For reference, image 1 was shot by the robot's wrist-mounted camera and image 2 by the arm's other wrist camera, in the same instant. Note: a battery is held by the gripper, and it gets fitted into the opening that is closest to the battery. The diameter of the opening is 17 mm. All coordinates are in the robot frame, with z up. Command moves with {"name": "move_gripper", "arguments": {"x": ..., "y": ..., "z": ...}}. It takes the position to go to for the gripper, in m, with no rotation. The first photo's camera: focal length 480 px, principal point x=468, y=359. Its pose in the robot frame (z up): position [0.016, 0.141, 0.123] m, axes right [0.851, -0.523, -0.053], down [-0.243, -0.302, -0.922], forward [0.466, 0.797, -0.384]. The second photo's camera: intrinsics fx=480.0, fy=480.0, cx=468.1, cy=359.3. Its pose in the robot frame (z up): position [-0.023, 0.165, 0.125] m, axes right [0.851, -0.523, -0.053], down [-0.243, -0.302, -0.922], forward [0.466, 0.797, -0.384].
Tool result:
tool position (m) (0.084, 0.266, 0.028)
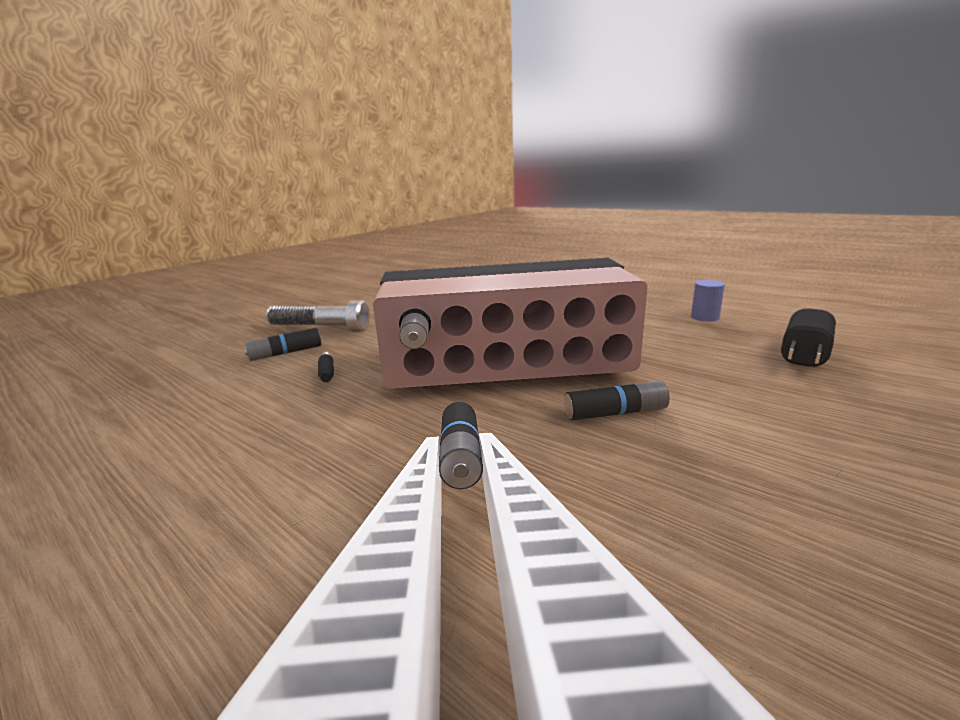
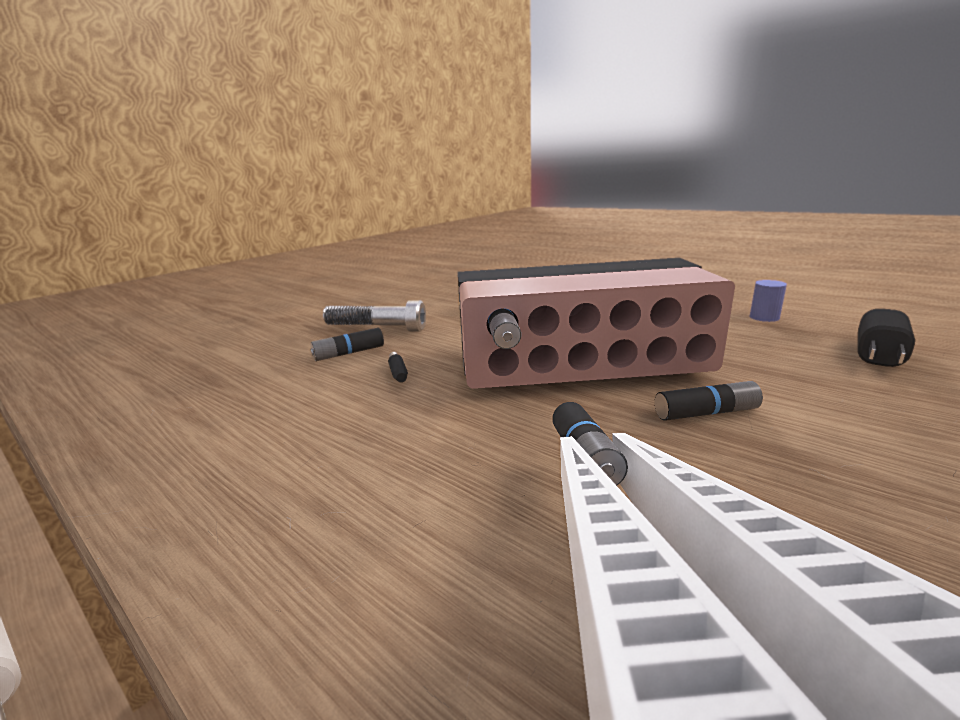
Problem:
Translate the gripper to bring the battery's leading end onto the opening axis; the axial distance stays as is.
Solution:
{"name": "move_gripper", "arguments": {"x": 0.086, "y": 0.265, "z": 0.027}}
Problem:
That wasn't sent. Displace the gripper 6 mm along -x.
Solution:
{"name": "move_gripper", "arguments": {"x": 0.078, "y": 0.266, "z": 0.028}}
